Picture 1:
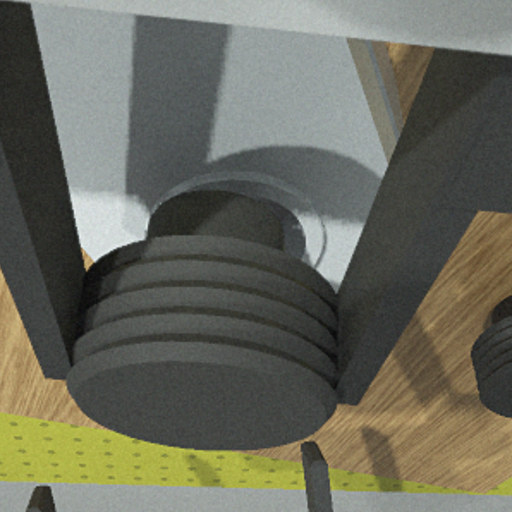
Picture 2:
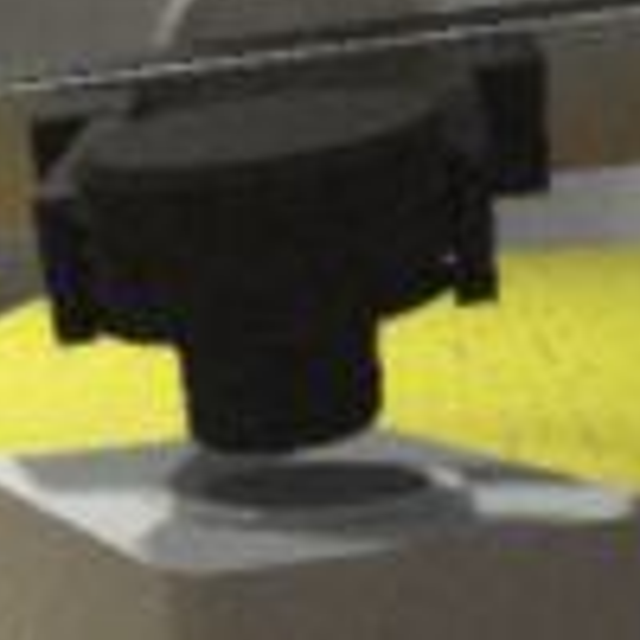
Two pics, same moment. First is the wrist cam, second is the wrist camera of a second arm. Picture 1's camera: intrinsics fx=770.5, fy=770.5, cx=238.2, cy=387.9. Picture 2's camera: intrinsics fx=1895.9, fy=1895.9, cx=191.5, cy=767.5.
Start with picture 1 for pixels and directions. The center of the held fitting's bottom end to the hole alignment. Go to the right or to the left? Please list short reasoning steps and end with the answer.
Leading end at (216, 229), hole at (234, 245)
Gap along the axis ≈ 6.4 mm
Pushed straight in, it lands at (216, 205)
Its miss has a component of 17.4 px to the left
Scale that way ≈ 4.85 px/mm
Offset = 17.4 / 4.85 = 3.6 mm
Answer: right
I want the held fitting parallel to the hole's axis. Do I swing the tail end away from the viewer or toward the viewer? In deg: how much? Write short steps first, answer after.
If it were straight, the held fitting would be seen about 47° from end-on
It's seen about 56° from end-on
Its tail end leans 56 - 47 = 9° away from the viewer, so its leading end points toward the viewer
Answer: 9° toward
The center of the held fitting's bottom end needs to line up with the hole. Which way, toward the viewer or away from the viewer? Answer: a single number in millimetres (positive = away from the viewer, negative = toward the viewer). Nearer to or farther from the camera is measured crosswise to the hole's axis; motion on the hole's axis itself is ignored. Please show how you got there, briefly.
Picture 1: leading end at (216, 229), hole at (234, 245)
Picture 2: leading end at (286, 422), hole at (316, 485)
Let g be the gap along the axis, d the offset away from picture 1's camera, and s the offset to the right in picture 1
s ≈ -3.6 mm
In picture 1 it looks -3.1 mm out along the axis: 0.74 g + 0.67 d + 0.01 s = -3.1
In picture 2 it looks 8.4 mm out along the axis: 0.98 g - 0.18 d = 8.4
Solving: g = 6.4 mm, d = -11.7 mm
Answer: +11.7
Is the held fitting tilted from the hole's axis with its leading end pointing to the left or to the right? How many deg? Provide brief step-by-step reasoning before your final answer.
Leading end at (216, 229)
30 mm back along its center line: (204, 370)
If it were straight, that would be at (216, 357)
The difference has a component of 12.1 px to the left
At about 5.63 px/mm, that's 12.1 / 5.63 = 2.1 mm
Its tail end leans asin(2.1 / 30) = 4° that way, so its leading end points to the right
Answer: 4° right
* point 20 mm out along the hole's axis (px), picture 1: (235, 321)
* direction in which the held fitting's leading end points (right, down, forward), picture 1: [0.06, -0.92, 0.38]
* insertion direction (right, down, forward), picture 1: [-0.01, -0.85, 0.52]
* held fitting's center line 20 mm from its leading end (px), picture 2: (269, 272)
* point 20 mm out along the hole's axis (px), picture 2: (311, 325)
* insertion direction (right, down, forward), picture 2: [0.05, 0.95, 0.32]
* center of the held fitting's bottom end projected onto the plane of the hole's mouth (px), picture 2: (287, 470)
